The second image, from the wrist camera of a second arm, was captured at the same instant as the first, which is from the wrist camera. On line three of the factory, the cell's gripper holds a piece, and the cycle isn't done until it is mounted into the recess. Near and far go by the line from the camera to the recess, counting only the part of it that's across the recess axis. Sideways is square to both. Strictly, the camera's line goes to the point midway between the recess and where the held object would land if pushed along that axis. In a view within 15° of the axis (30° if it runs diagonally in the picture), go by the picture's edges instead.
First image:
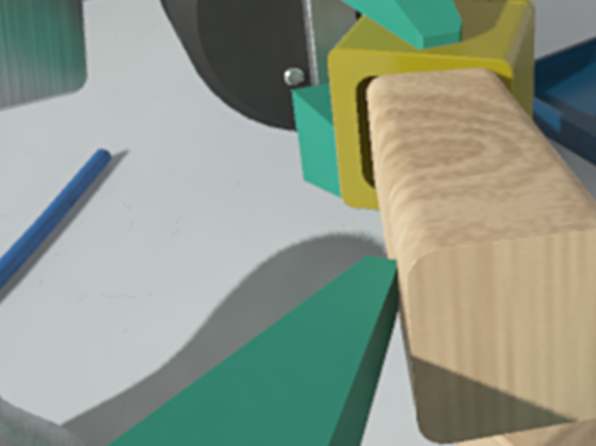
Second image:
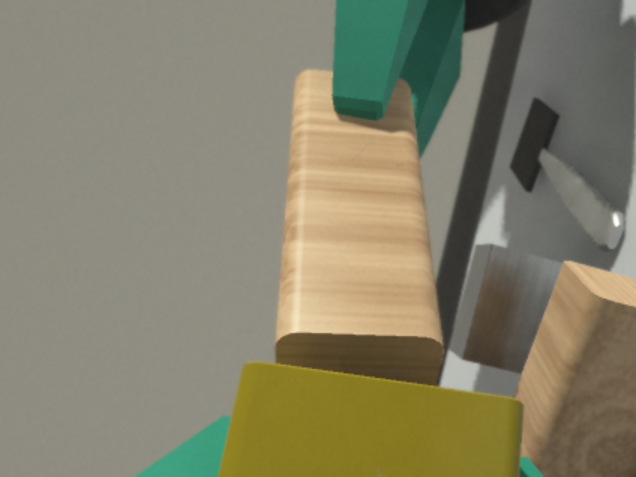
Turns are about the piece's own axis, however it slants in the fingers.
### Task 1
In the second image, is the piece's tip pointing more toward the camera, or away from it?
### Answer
toward
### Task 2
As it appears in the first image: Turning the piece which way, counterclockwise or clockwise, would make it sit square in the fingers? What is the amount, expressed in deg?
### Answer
clockwise, 9°
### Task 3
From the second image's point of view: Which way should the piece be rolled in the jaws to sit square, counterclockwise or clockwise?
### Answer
counterclockwise
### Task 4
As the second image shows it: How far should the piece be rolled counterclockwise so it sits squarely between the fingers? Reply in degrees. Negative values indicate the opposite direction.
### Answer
9
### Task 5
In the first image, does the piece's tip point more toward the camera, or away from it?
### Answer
away
